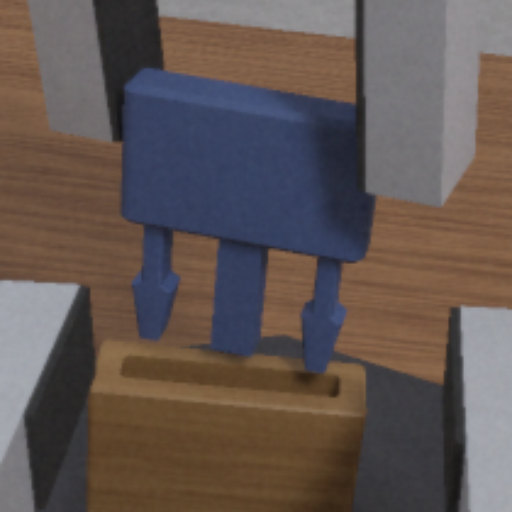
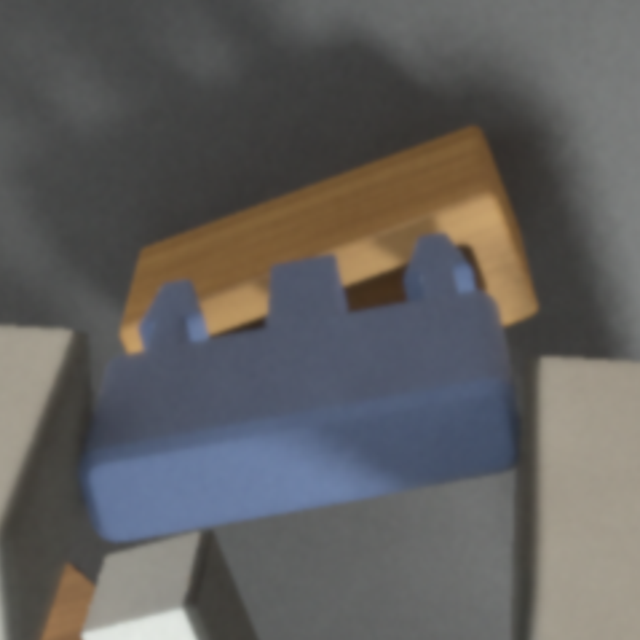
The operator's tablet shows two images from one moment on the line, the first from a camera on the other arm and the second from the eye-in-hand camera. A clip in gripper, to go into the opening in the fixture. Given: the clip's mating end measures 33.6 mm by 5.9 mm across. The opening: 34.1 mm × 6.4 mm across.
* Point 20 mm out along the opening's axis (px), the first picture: (241, 263)
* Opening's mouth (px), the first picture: (231, 376)
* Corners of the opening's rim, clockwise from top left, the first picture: (124, 354), (340, 375), (340, 397), (118, 377)
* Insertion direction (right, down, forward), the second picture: [-0.03, -0.39, 0.92]
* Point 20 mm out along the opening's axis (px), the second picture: (327, 400)
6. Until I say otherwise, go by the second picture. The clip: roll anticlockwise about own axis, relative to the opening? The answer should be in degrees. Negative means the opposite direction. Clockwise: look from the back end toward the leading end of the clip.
-10
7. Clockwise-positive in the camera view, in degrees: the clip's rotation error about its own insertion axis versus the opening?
10°
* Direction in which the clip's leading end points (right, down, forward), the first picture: [-0.11, 0.86, 0.49]
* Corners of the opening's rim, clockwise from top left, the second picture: (167, 350), (469, 239), (490, 293), (191, 402)
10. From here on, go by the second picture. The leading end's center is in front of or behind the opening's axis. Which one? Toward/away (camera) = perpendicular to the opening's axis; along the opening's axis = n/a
In front
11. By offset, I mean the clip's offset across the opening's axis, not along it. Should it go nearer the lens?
No
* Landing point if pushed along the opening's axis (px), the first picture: (234, 357)
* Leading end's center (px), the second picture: (309, 284)
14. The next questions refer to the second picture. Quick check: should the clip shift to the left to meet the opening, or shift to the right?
It should shift to the right.
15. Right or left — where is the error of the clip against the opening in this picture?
Left
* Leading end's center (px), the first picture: (235, 346)
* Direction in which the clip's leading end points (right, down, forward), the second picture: [-0.03, -0.39, 0.92]
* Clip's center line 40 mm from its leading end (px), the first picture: (255, 111)
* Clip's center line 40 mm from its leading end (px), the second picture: (302, 453)
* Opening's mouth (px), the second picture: (328, 321)
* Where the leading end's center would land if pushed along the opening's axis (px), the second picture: (309, 276)
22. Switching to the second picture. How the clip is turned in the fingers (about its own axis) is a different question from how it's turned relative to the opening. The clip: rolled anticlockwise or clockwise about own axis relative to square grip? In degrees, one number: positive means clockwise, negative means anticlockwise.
-13
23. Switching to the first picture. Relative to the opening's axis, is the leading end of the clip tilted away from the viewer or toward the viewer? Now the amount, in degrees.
0 degrees
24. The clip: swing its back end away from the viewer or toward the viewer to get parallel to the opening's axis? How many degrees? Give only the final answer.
0 degrees
